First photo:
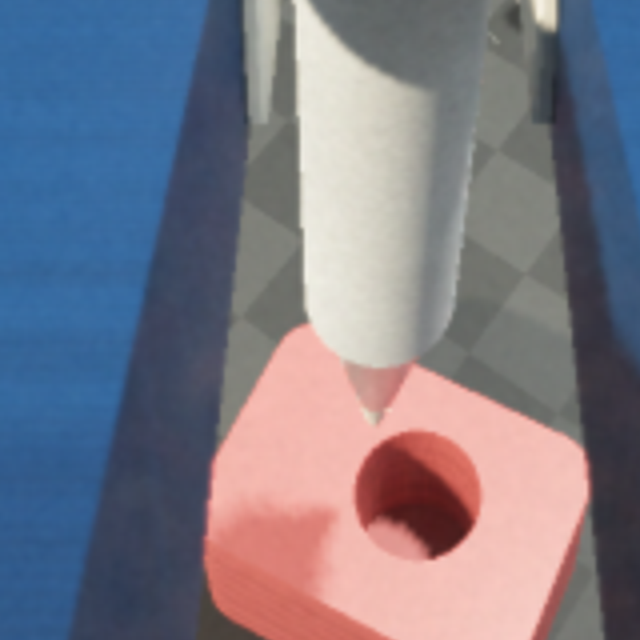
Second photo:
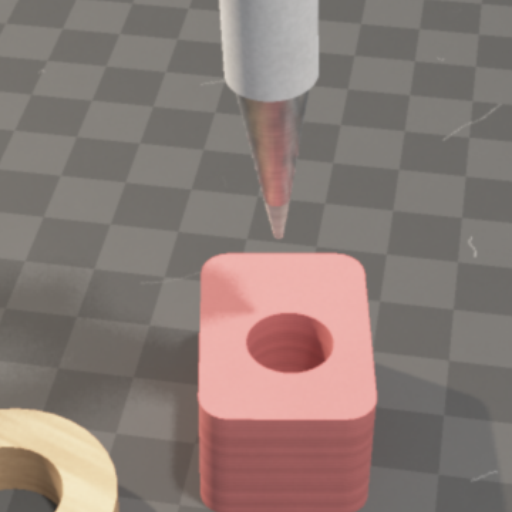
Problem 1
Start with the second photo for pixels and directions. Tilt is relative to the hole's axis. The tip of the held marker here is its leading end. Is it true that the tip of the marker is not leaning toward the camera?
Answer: Yes
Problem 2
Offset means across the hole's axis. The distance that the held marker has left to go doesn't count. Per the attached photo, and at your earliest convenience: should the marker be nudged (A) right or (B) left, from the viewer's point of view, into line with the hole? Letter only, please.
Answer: A
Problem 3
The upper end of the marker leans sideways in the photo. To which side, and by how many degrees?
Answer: Left, 3°
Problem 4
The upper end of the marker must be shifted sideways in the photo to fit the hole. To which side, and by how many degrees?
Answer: Right, 3°
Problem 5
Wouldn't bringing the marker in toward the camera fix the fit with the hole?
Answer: Yes
